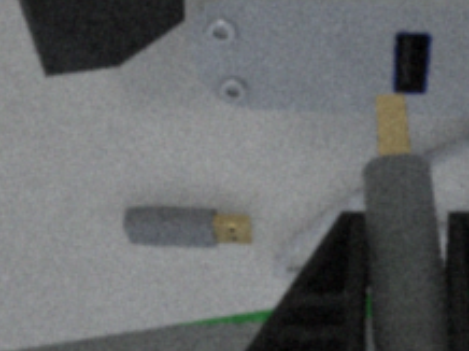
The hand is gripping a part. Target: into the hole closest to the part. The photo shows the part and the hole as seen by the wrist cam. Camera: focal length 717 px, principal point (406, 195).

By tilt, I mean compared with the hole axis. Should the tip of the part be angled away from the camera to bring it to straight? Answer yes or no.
yes
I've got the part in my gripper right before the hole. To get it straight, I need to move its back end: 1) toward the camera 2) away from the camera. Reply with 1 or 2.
1
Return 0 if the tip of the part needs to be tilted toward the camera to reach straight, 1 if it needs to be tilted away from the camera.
1
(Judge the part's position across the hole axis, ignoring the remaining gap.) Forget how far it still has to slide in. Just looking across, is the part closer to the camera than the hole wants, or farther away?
farther away
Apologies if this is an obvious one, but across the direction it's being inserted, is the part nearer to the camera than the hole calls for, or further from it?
further
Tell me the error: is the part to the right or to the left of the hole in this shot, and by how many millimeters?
To the left, 3.3 millimeters
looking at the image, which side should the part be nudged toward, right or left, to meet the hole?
right
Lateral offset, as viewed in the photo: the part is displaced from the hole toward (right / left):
Left
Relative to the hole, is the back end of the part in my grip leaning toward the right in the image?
Yes
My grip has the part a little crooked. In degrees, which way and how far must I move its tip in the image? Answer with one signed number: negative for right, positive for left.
-5.0°
